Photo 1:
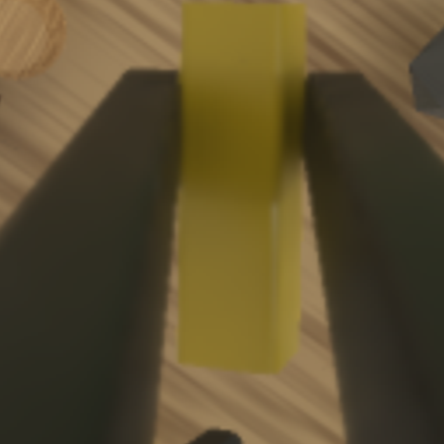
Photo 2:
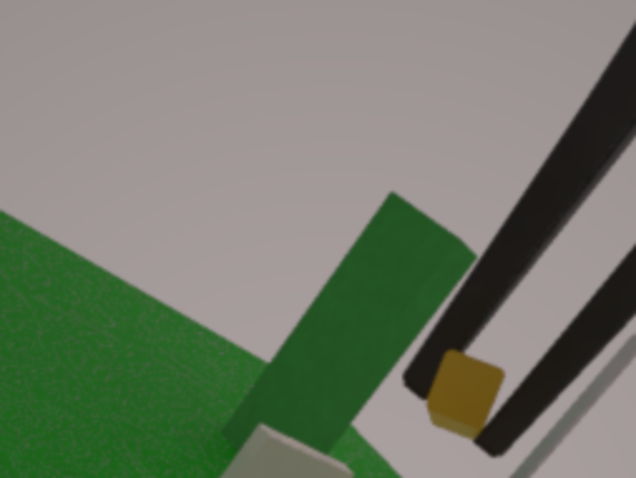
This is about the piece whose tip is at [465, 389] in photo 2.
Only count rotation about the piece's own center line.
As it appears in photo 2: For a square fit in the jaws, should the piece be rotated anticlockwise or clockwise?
clockwise
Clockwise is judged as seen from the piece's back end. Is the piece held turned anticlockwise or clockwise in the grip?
clockwise
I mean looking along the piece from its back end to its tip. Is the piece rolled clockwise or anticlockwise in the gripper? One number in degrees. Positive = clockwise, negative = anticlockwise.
18
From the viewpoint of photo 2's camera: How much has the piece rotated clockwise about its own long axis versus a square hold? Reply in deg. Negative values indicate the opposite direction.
-18
